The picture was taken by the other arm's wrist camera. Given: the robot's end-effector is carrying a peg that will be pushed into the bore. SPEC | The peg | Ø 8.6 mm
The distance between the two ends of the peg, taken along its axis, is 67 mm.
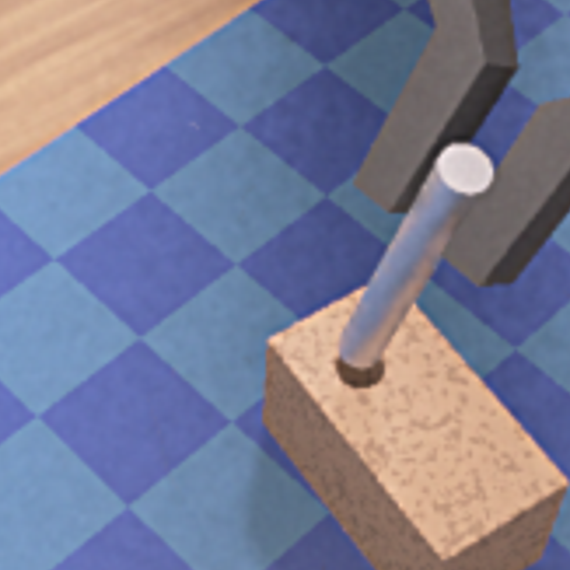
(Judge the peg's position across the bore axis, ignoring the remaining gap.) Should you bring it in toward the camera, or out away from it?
Out away from it
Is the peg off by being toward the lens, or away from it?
Toward the lens, 1.3 mm.
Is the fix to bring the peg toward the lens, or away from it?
Away from the lens, 1.3 mm.
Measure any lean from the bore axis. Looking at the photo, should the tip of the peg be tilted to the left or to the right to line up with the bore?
To the right.
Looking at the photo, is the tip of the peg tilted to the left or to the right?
To the left.
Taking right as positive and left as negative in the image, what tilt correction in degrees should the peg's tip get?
10.4°
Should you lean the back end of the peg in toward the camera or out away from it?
away
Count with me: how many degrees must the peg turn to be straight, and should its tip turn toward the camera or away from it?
7.4 degrees, toward the camera.
